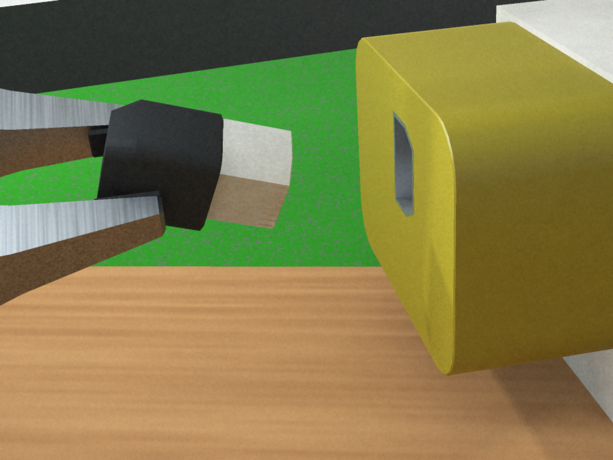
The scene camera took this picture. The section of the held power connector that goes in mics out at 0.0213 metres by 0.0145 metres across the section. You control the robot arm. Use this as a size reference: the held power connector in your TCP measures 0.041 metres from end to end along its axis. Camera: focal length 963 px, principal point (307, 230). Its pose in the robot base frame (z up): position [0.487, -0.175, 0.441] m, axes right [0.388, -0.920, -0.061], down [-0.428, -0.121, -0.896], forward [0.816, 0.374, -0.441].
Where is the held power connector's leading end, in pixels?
(280, 185)
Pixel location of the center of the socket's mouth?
(403, 169)
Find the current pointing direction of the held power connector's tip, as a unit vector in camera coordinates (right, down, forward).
[0.96, 0.15, 0.23]
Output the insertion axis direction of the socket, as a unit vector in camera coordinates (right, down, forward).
[0.98, -0.14, 0.14]
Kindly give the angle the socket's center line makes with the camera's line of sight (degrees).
76°
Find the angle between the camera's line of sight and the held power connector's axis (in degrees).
79°
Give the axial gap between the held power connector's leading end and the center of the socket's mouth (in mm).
30 mm
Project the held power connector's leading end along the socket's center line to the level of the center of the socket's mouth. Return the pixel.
(403, 169)
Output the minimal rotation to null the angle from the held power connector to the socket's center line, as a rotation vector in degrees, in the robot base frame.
[-15, -10, 2]
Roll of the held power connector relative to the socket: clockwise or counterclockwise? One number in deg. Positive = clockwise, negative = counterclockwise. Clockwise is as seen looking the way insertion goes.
24
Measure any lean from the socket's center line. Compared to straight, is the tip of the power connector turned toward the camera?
No
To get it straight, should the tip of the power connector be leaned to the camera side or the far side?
Lean it 5° to the camera side.
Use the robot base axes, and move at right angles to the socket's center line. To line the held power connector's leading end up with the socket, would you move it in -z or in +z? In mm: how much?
0 mm
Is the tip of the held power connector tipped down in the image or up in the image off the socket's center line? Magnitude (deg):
down, 17°
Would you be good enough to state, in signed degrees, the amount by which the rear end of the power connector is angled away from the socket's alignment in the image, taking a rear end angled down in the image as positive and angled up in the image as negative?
-17°
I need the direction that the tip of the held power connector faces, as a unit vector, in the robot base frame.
[0.50, -0.81, -0.30]
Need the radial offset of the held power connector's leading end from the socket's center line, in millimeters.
0 mm
